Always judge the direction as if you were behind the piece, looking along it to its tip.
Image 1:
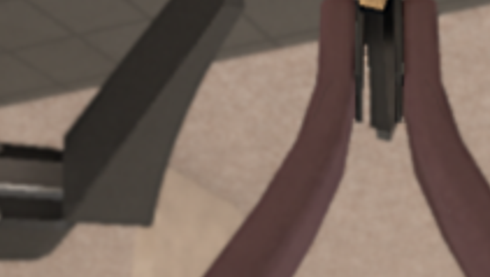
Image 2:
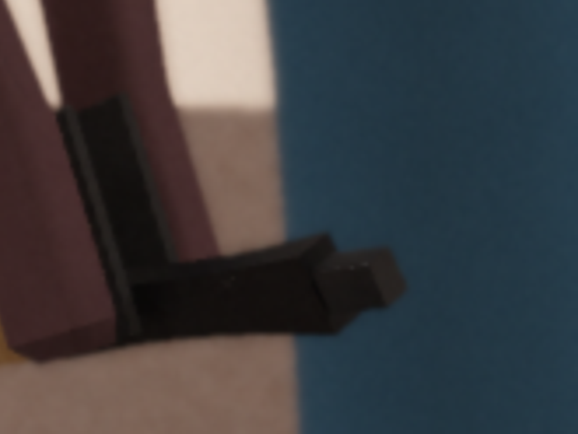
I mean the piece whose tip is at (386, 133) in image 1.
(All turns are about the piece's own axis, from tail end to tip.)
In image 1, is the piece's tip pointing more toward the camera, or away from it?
away
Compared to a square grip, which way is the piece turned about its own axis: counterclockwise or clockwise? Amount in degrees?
clockwise, 18 degrees
